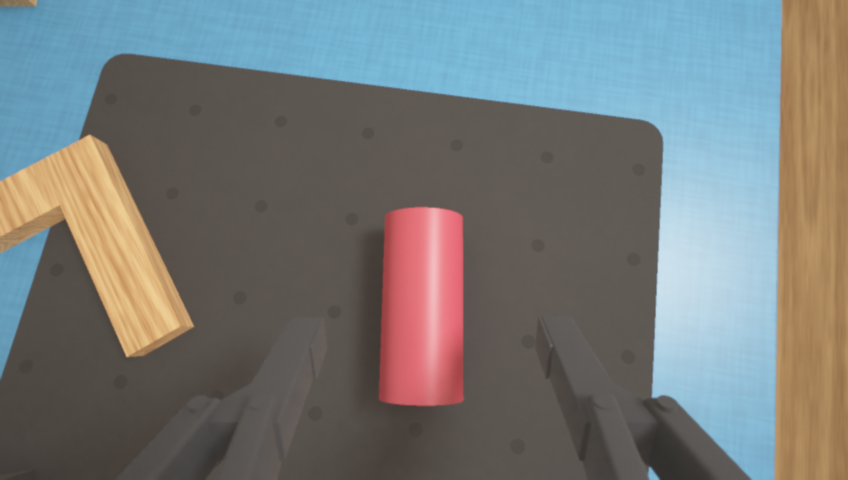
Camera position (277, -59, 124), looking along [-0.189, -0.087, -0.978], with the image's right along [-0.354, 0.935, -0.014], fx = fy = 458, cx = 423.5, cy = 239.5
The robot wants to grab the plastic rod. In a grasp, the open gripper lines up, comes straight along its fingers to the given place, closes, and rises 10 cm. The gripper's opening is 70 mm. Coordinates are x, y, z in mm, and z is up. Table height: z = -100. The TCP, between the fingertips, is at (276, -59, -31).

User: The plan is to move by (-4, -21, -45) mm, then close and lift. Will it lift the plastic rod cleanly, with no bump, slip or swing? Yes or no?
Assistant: Yes

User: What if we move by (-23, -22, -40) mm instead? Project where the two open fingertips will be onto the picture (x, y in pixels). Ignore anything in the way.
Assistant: (320, 265) and (482, 264)

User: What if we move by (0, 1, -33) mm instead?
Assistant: (346, 334) and (519, 334)

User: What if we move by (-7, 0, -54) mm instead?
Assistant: (358, 319) and (514, 318)

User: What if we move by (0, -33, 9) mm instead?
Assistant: (224, 295) and (443, 294)

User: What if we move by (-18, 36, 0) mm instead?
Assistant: (446, 322) and (657, 321)

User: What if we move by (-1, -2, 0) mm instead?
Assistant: (321, 328) and (531, 327)

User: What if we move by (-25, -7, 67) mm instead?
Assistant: (269, 199) and (618, 197)

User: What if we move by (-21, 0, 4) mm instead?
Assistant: (347, 273) and (558, 272)
